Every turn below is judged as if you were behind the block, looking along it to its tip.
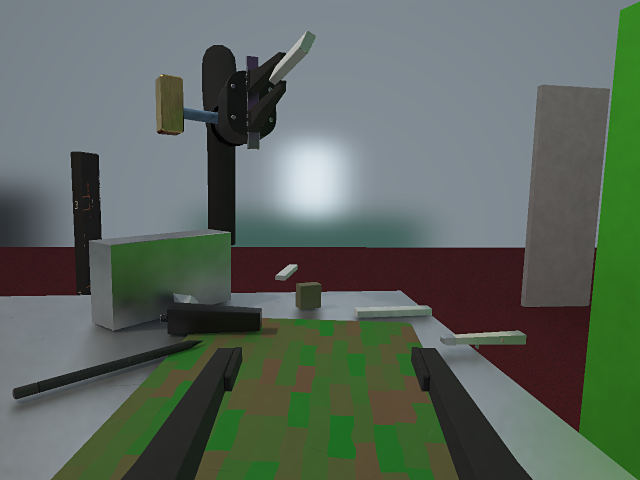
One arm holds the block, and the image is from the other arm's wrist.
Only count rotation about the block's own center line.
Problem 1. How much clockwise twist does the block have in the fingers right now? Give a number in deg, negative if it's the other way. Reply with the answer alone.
-26
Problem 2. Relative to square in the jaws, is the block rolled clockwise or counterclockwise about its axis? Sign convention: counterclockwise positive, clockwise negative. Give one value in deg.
26
